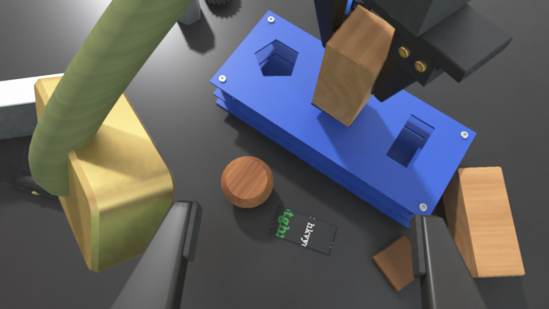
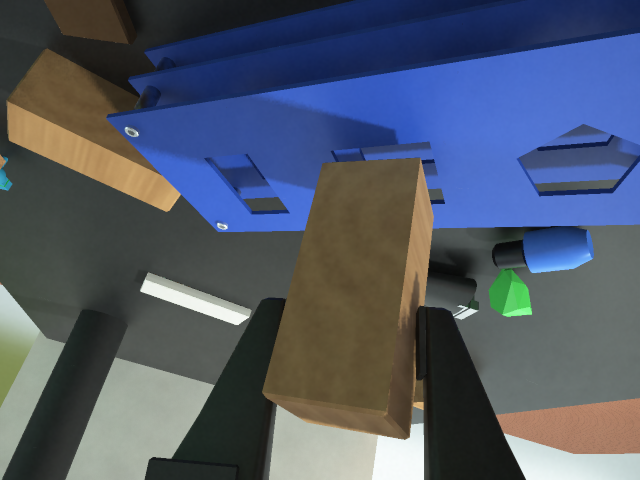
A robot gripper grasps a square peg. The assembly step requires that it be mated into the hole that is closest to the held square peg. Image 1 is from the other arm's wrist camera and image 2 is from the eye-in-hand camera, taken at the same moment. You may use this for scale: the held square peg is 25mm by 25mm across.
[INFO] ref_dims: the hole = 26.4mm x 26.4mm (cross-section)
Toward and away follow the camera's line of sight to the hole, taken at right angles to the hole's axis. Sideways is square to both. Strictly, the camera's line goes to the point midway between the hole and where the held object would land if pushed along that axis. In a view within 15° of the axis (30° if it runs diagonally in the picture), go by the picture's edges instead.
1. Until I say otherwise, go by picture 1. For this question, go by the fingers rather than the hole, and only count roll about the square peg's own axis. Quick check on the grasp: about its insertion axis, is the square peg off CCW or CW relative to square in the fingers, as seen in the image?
CCW
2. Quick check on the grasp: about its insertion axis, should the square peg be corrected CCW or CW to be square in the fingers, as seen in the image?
CW
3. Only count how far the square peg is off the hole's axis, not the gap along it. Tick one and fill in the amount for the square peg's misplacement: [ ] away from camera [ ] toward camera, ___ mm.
Toward camera, 3 mm
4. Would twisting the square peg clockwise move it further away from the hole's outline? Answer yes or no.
Yes
